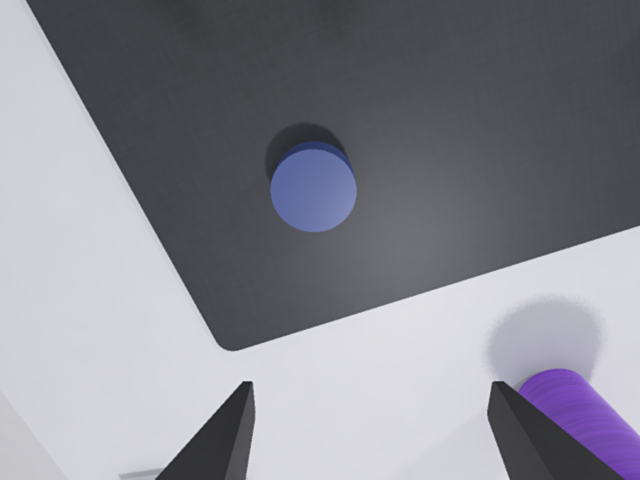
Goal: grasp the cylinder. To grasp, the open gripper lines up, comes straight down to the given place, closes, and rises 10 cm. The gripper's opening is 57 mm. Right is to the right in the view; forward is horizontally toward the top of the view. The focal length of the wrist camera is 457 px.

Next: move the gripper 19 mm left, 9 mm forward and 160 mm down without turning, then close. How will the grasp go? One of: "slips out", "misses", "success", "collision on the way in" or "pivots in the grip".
success
